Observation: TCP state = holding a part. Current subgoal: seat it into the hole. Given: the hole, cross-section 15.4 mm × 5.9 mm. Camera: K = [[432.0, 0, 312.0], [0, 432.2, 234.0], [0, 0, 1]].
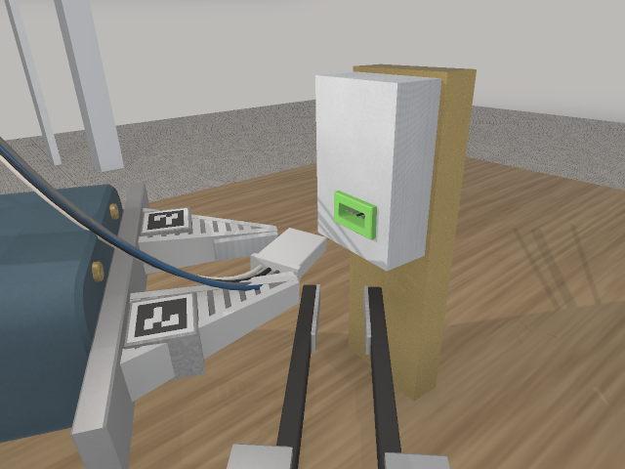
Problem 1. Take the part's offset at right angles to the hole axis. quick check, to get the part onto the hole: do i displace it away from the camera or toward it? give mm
toward the camera, 2.0 mm
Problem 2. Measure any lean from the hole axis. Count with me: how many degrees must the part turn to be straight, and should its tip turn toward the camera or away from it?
28 degrees, toward the camera.
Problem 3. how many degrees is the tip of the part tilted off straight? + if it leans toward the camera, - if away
-28°
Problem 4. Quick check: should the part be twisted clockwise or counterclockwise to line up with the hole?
counterclockwise
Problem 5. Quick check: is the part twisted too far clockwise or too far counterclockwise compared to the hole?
clockwise
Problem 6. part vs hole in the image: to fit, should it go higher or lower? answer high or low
high
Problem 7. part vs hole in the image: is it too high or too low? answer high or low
low
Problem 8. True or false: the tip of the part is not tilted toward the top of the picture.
False
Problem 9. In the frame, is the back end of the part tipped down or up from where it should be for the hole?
down
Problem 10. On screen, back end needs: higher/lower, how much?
Higher, 14°
